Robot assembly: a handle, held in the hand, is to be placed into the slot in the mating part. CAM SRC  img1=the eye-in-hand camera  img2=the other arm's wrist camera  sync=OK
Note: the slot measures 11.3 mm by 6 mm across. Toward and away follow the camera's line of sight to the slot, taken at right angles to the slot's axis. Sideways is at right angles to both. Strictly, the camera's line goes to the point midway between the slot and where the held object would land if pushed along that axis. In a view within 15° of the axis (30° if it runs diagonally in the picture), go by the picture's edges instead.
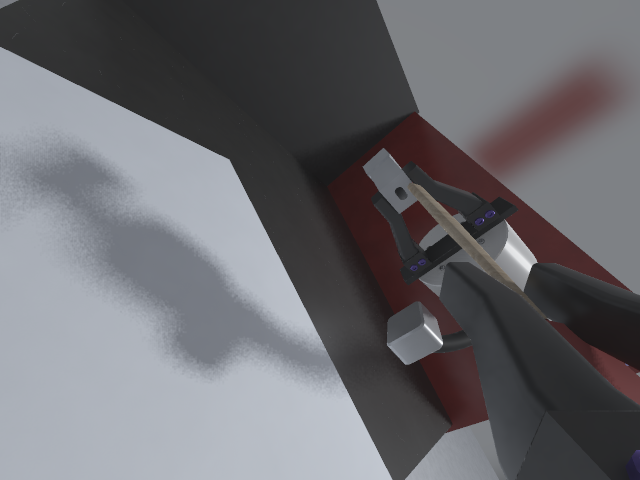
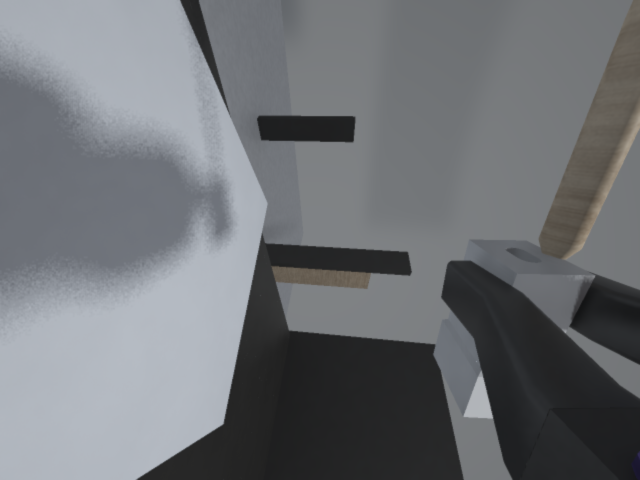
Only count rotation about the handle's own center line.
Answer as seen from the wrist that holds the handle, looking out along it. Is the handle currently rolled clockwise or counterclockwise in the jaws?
clockwise

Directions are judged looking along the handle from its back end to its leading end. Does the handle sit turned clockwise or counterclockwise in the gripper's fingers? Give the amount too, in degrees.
15.3° clockwise

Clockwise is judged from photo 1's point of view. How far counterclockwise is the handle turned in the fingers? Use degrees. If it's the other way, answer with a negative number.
-15.3

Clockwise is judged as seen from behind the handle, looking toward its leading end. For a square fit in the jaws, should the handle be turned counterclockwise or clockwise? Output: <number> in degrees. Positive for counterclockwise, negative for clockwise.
15.3
